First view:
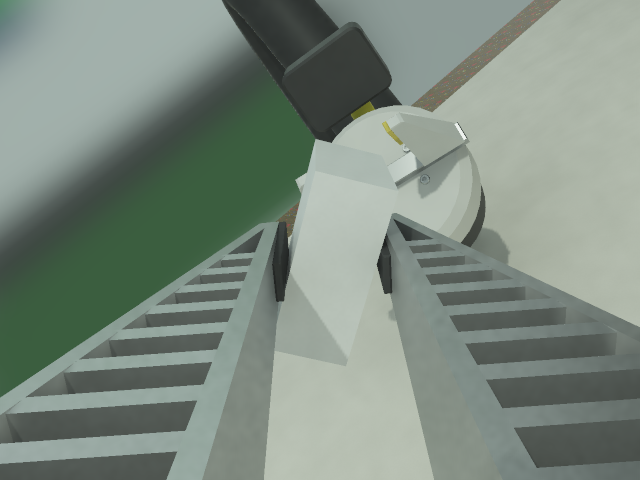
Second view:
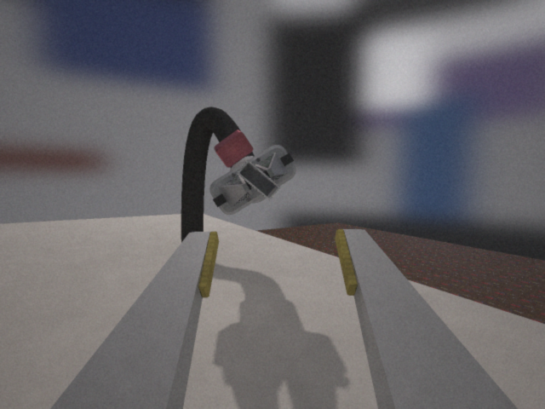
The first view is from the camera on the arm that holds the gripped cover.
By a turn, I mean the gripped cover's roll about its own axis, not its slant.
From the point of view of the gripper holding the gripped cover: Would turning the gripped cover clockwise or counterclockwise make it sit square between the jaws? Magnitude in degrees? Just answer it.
Counterclockwise, 18.4°
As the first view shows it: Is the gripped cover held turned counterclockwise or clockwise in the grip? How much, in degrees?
Clockwise, 18.4°
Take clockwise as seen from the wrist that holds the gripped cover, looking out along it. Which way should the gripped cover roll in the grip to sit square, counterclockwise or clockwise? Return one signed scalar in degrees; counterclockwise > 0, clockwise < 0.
18.4
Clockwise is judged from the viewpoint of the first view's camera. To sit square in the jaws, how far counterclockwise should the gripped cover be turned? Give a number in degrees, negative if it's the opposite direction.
18.4
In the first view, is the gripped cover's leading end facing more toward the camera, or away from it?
Away
